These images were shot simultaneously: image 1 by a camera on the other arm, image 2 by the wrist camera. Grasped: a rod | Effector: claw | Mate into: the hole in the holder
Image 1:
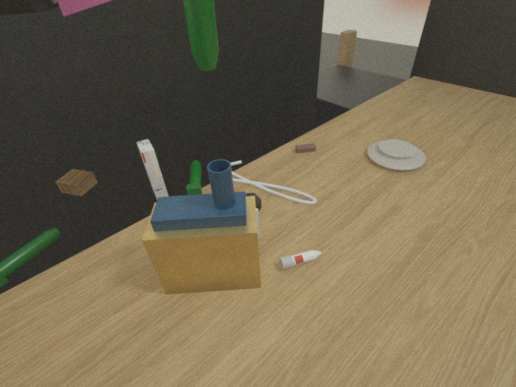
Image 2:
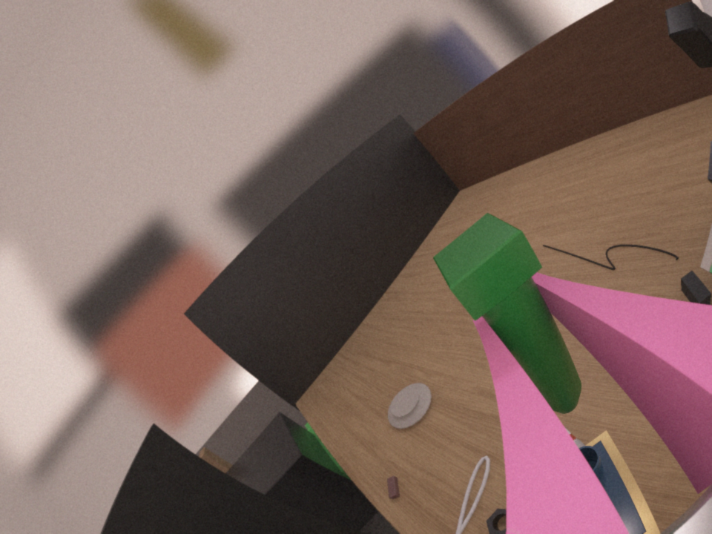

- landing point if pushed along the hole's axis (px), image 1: (222, 169)
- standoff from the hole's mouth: 83.3 mm
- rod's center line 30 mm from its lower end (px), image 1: (200, 17)
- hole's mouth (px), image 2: (584, 460)
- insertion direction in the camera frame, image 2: [0.67, 0.70, 0.24]
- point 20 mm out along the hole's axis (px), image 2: (580, 453)
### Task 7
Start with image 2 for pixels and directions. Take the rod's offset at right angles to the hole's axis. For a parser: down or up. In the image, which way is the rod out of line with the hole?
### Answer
up
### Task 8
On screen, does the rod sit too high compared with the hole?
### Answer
Yes
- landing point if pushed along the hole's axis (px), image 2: (589, 452)
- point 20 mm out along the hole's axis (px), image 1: (215, 145)
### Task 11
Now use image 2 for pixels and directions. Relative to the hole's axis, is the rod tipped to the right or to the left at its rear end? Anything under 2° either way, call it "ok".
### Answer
ok
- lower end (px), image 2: (566, 401)
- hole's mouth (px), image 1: (219, 165)
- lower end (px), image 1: (207, 68)
